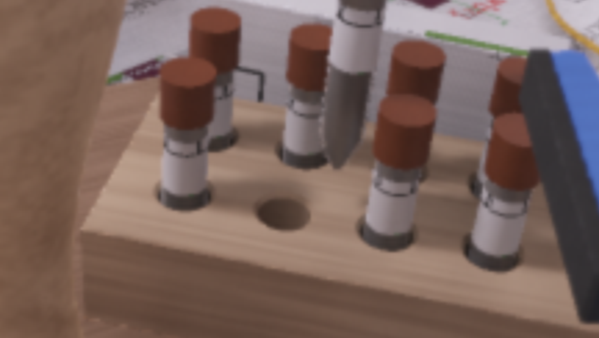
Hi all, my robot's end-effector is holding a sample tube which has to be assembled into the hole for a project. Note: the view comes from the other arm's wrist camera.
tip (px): (336, 169)
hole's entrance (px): (284, 210)
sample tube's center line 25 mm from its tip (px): (347, 93)
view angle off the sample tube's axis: 53°
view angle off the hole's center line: 51°
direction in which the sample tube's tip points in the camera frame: [-0.08, 0.81, 0.59]
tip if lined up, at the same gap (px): (287, 177)
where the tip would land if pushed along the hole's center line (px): (332, 201)

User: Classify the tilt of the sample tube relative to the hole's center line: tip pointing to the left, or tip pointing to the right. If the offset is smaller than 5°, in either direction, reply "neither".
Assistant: neither

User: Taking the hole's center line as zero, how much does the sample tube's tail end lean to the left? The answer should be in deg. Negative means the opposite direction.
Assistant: -1

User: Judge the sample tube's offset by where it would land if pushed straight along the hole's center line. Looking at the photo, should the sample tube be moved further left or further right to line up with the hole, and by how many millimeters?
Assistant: Further left, 12.8 mm

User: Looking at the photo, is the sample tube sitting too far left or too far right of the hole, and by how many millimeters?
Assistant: Too far right, 12.8 mm

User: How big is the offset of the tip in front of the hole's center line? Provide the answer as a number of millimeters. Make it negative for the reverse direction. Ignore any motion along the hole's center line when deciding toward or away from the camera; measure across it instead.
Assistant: -6.5
